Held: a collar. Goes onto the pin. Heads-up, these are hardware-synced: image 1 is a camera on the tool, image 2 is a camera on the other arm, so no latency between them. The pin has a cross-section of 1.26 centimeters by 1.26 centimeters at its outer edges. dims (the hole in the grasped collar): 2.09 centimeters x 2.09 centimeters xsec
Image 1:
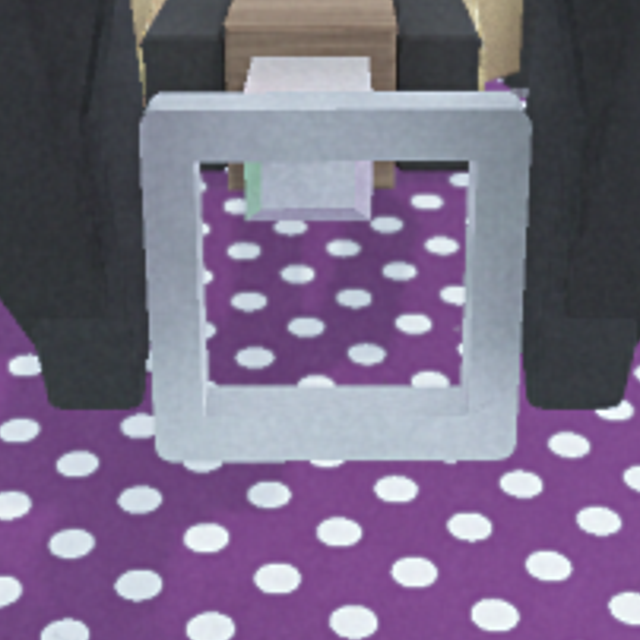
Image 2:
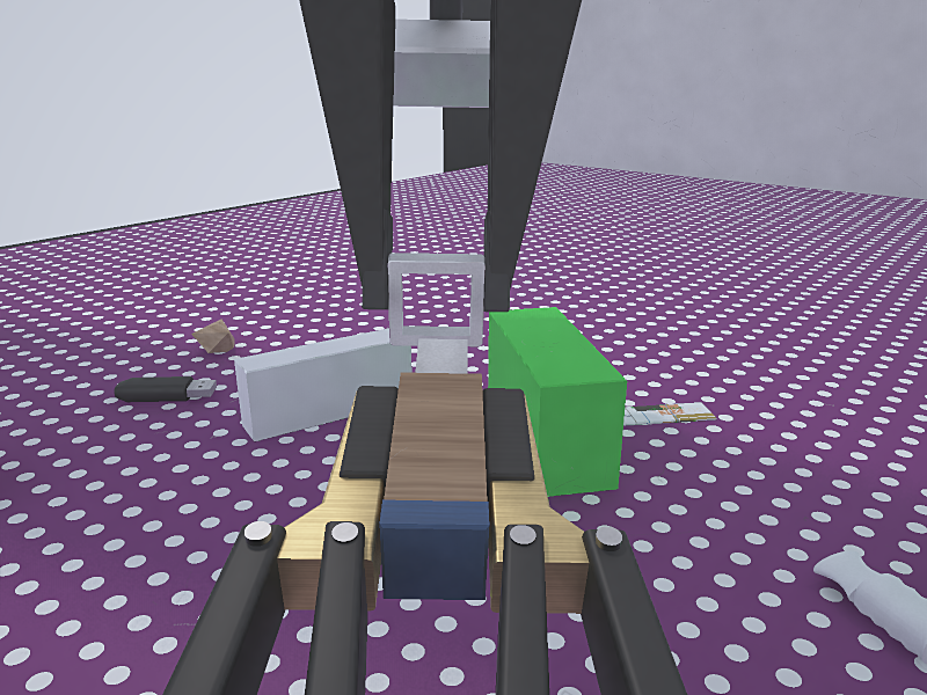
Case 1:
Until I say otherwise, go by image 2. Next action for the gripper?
It's lined up and straight, so push it straight on.
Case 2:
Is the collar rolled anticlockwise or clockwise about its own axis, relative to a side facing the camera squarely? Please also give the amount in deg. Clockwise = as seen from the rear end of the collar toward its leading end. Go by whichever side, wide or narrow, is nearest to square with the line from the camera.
2° clockwise
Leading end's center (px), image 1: (334, 267)
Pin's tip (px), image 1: (307, 164)
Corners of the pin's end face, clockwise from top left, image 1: (260, 119), (354, 118), (354, 208), (262, 208)
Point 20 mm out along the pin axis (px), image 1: (303, 227)
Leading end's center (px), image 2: (436, 305)
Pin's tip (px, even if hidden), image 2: (442, 356)
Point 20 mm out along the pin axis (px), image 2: (444, 320)
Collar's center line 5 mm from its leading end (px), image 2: (436, 298)
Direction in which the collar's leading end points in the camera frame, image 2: [0.01, 0.51, -0.86]
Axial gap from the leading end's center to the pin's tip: 29.5 mm
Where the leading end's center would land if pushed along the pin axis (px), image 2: (433, 357)
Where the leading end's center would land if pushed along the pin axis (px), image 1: (334, 167)
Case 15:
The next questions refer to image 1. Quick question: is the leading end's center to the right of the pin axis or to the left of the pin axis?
Right
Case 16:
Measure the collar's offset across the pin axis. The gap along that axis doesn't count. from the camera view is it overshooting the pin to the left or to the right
to the right
